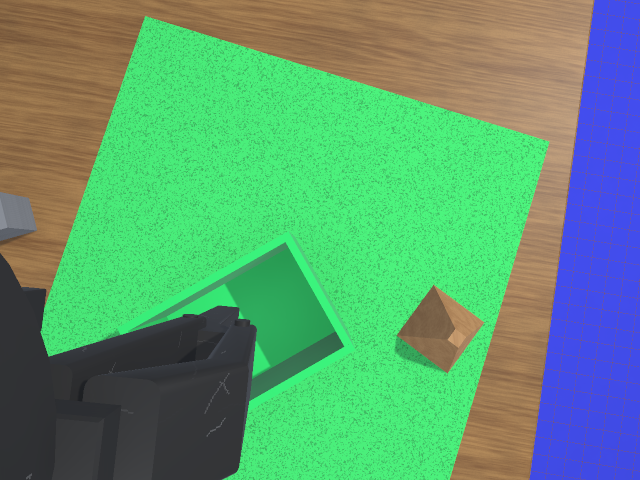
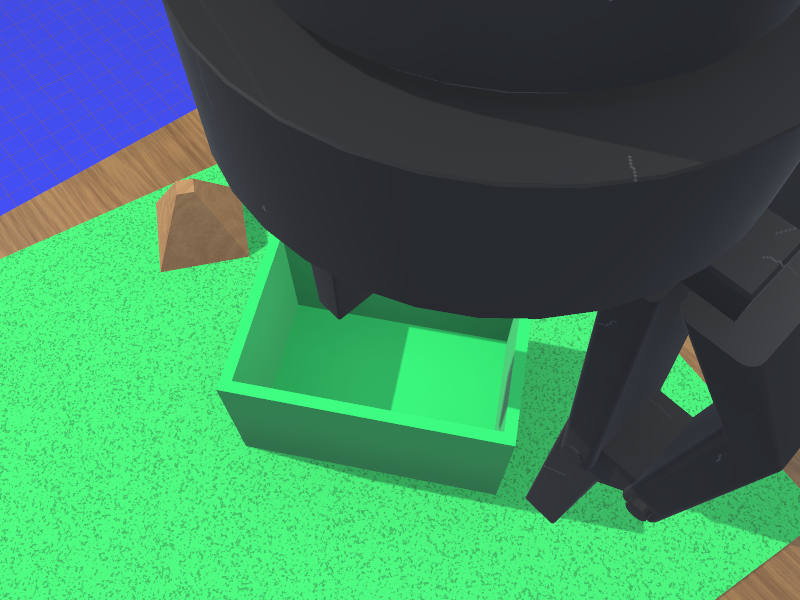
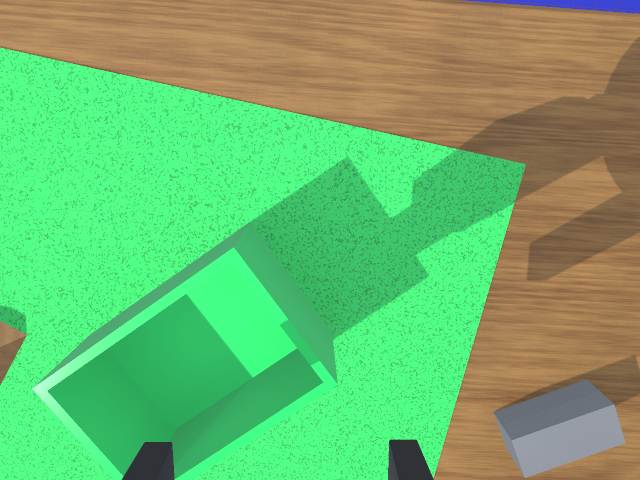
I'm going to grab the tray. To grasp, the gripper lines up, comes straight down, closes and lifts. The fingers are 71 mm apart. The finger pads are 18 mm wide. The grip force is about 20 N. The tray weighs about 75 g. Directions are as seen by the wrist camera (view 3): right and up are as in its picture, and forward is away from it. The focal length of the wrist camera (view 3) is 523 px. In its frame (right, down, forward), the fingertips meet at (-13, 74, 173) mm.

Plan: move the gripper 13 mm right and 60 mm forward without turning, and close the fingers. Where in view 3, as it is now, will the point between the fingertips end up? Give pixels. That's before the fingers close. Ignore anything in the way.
(319, 406)

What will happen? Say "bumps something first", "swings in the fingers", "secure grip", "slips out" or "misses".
bumps something first
